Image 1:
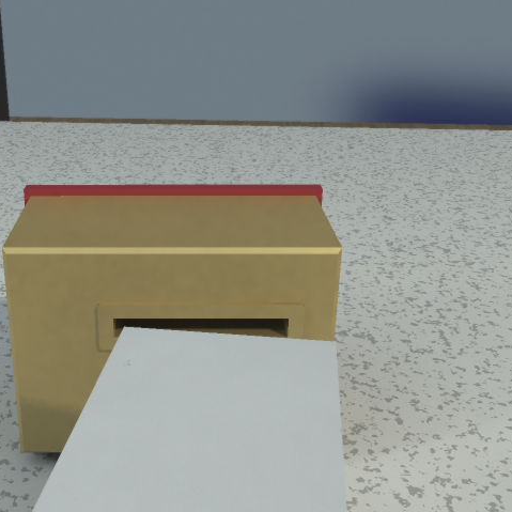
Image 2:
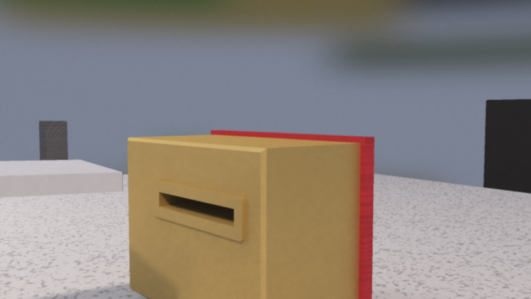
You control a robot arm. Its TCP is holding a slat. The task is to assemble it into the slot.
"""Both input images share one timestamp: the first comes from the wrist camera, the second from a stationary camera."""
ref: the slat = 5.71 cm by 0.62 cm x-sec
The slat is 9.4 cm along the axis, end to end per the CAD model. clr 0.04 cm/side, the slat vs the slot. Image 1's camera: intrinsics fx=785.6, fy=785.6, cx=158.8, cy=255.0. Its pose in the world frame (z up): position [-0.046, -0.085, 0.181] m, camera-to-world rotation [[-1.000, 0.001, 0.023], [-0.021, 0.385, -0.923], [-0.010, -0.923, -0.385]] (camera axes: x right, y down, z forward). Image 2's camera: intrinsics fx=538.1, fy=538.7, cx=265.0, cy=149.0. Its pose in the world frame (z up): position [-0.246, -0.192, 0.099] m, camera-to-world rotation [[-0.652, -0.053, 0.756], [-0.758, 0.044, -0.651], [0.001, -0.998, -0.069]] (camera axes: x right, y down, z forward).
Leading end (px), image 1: (227, 343)
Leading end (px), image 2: (99, 173)
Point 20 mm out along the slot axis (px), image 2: (150, 213)
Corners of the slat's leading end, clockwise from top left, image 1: (124, 326), (335, 341), (334, 362), (124, 346)
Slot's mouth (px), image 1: (200, 327)
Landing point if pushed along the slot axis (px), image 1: (219, 277)
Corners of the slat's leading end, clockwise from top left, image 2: (80, 159), (122, 172), (122, 191), (80, 174)

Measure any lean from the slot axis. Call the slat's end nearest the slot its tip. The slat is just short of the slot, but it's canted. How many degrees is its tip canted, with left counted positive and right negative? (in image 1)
-9°

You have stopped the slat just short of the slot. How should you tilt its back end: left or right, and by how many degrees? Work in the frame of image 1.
Right, 9°
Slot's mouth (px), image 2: (192, 207)
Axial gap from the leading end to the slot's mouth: 43.9 mm
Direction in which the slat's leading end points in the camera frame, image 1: [0.18, -0.35, 0.92]
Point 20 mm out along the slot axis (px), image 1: (202, 358)
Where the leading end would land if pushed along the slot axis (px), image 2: (200, 165)

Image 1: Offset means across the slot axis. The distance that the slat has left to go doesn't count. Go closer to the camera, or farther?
Farther.

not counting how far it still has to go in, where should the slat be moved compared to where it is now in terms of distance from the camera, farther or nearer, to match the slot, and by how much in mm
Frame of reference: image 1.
farther, 17.8 mm
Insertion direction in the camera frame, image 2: [0.76, -0.04, 0.65]

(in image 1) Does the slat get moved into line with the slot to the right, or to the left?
left
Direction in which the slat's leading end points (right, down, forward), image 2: [0.85, -0.01, 0.53]

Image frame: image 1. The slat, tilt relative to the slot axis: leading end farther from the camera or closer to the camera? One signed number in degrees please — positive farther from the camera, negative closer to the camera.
2

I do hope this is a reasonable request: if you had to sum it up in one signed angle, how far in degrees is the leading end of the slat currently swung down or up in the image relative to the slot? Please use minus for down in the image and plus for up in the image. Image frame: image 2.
-3°

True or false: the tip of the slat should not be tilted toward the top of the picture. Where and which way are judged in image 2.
False
